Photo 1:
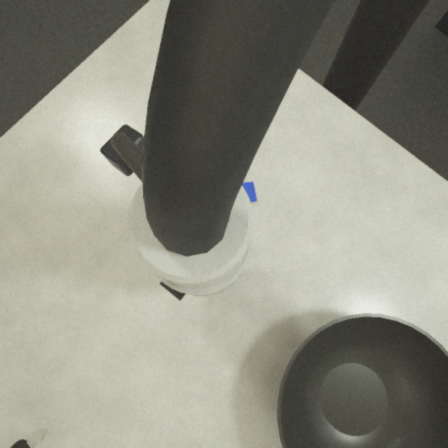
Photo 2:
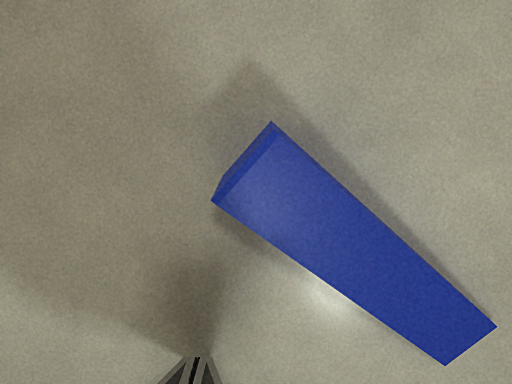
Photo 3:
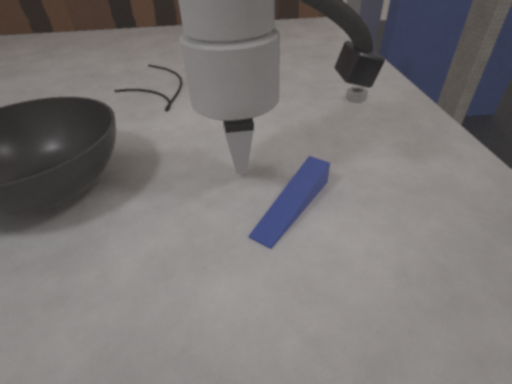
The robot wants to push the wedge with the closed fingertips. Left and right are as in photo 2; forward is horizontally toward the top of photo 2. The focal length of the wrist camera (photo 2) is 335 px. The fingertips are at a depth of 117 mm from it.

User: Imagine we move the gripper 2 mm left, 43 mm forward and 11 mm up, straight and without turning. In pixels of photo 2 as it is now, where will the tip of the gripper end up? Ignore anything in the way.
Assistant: (177, 278)

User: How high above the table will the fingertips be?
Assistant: 18 mm

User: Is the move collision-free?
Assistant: Yes
